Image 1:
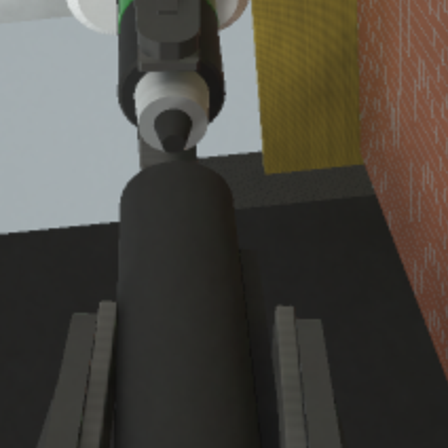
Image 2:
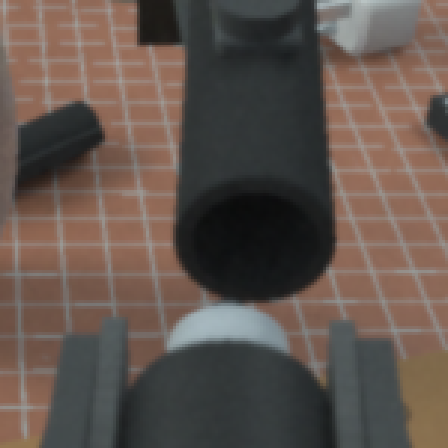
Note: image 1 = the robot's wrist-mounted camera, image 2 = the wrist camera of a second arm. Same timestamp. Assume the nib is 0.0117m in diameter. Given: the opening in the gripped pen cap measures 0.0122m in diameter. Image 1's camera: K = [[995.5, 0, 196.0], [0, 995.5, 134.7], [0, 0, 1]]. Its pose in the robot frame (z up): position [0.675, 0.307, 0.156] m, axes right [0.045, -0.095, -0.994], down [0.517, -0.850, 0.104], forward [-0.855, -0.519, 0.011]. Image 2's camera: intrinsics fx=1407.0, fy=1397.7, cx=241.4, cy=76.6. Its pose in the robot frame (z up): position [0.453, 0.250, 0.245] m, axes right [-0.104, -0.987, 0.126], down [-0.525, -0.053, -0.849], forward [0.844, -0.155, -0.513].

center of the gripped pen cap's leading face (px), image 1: (176, 203)
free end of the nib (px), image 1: (173, 144)
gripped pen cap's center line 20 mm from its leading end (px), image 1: (181, 309)
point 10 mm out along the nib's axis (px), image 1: (175, 188)
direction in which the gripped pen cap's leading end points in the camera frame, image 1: [-0.04, -0.61, 0.79]
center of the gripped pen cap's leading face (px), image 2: (255, 242)
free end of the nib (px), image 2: (228, 313)
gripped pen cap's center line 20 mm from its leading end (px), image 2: (254, 128)
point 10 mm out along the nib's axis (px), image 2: (229, 244)
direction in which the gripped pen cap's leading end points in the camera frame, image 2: [0.00, 0.53, -0.85]
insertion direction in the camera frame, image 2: [0.00, 0.52, -0.85]
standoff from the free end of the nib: 10.5 mm
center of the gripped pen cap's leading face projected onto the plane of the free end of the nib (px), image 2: (255, 314)
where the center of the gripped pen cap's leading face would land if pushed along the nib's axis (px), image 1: (174, 157)
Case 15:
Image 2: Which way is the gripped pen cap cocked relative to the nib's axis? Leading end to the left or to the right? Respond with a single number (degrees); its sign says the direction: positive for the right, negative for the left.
0
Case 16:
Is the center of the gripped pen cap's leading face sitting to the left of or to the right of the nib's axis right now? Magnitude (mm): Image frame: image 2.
right, 2.4 mm
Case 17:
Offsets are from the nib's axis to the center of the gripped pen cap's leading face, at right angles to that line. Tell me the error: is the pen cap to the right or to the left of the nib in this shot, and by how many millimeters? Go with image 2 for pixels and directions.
To the right, 2.4 millimeters
